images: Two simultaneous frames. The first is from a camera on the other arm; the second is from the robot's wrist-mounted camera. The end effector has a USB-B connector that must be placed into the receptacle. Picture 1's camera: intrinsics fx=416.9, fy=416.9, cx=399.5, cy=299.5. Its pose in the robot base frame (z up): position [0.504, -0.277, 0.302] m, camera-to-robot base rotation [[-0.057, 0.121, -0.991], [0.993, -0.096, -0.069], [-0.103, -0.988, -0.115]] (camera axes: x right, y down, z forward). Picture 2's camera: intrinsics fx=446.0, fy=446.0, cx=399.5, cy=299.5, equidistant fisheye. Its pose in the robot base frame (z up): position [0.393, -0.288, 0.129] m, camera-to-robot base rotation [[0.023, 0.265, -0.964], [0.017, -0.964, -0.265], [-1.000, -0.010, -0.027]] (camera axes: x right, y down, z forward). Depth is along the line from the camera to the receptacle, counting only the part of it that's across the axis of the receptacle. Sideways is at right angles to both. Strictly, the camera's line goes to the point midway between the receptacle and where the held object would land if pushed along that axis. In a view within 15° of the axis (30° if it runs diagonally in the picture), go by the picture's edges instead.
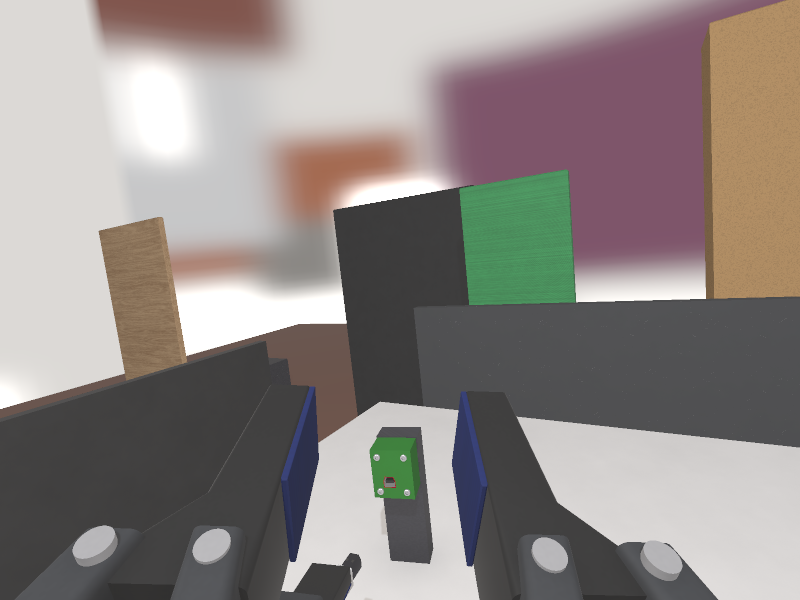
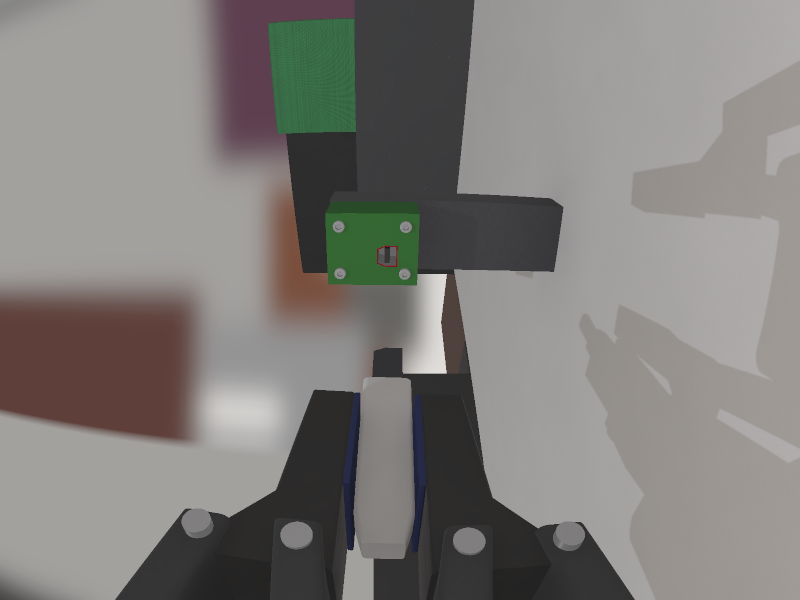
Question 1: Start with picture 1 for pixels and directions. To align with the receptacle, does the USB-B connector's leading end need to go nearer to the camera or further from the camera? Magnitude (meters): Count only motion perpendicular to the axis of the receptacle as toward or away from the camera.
0.000 m
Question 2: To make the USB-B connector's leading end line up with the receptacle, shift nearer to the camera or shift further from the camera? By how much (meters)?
0.000 m
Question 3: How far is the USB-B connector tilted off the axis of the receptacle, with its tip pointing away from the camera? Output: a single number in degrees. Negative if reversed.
-3.4
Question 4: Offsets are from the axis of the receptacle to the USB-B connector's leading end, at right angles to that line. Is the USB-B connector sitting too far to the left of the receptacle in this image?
No
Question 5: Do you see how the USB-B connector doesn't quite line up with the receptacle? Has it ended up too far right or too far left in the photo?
It's ended up too far right.
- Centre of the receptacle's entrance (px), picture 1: (389, 482)
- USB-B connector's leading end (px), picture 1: (355, 559)
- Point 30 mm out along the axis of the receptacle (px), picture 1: (378, 506)
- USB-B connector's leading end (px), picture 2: (387, 358)
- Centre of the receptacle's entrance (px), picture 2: (387, 256)
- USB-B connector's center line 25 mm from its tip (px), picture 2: (385, 433)
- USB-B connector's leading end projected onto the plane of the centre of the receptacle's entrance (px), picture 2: (388, 255)
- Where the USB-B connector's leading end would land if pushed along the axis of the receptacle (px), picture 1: (390, 483)
